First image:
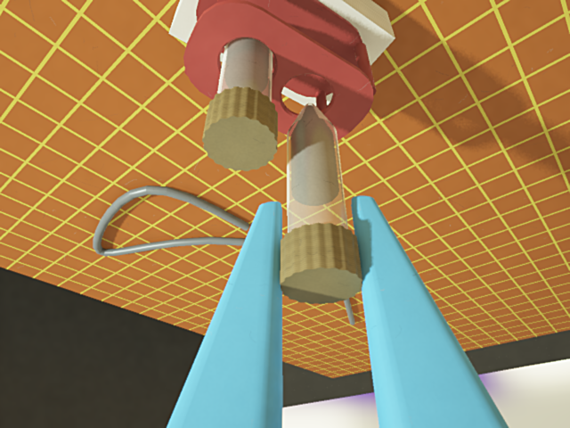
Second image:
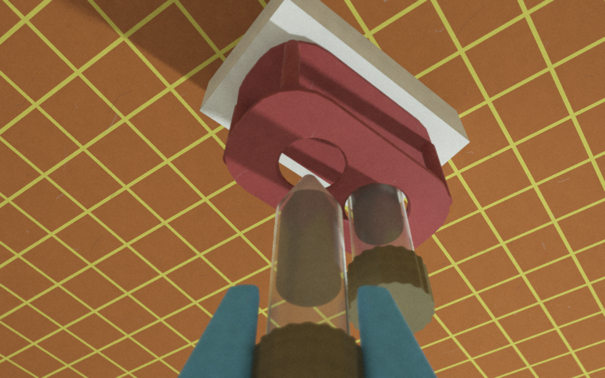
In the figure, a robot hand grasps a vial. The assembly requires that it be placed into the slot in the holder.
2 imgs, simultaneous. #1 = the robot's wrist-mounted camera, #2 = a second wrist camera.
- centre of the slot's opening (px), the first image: (307, 97)
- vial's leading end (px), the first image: (309, 107)
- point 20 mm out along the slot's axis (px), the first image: (309, 134)
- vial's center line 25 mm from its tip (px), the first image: (313, 157)
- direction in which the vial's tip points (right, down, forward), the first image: [0.00, -0.81, 0.59]
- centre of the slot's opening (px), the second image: (311, 167)
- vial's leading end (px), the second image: (309, 180)
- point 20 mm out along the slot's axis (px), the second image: (311, 211)
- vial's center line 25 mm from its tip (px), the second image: (308, 241)
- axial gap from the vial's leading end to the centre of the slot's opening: 6.1 mm
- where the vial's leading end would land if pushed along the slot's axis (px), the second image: (309, 167)
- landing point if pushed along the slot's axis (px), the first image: (309, 97)

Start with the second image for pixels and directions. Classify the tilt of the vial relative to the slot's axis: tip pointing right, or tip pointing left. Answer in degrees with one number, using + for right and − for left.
0

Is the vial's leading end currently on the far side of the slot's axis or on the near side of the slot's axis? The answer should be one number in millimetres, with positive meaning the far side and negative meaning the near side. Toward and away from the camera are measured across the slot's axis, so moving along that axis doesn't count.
+0.1

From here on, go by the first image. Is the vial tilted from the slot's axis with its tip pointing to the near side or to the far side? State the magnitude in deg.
0°
